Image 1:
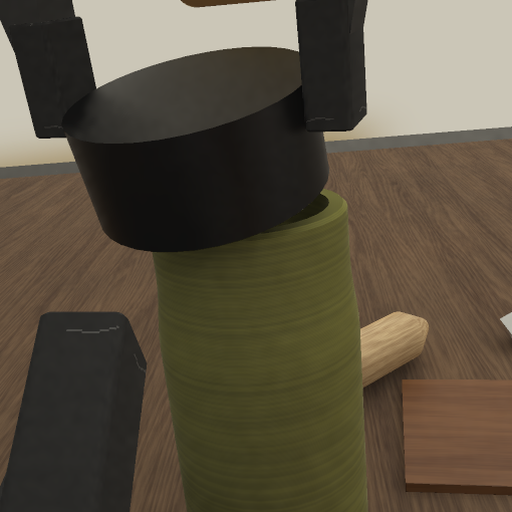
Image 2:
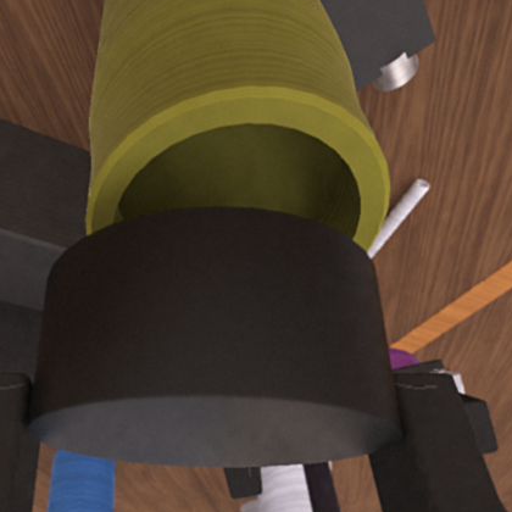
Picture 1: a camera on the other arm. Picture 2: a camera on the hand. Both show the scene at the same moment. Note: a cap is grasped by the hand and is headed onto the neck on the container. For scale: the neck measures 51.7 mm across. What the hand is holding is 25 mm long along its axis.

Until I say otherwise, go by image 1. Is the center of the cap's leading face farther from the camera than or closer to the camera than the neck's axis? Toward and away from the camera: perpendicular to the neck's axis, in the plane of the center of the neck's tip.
Closer
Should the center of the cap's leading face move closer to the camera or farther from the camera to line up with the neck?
Farther
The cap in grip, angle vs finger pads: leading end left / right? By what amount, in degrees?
Right, 2 deg
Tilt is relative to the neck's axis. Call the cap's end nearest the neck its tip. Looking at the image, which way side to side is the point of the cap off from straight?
Right
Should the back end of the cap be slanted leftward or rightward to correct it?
It should be slanted rightward.
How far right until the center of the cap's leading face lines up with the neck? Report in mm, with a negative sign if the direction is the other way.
8
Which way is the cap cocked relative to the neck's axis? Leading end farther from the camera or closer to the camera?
Farther
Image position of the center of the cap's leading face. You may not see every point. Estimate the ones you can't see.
(214, 188)
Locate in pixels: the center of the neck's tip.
(247, 207)
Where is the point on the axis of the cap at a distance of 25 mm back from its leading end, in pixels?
(187, 90)
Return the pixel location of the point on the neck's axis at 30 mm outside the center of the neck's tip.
(235, 87)
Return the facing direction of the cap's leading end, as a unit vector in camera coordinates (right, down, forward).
[0.19, 0.82, 0.55]
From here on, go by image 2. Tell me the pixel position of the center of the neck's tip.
(232, 238)
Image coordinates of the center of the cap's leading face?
(205, 303)
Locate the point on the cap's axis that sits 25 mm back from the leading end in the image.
(206, 441)
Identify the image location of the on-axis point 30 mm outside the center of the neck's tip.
(254, 385)
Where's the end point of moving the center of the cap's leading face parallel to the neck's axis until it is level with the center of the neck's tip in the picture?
(202, 274)
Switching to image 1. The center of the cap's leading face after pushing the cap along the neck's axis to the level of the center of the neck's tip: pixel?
(217, 217)
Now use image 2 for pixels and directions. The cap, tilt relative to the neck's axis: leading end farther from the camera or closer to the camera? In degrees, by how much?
Closer, 14 deg
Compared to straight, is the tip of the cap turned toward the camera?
Yes
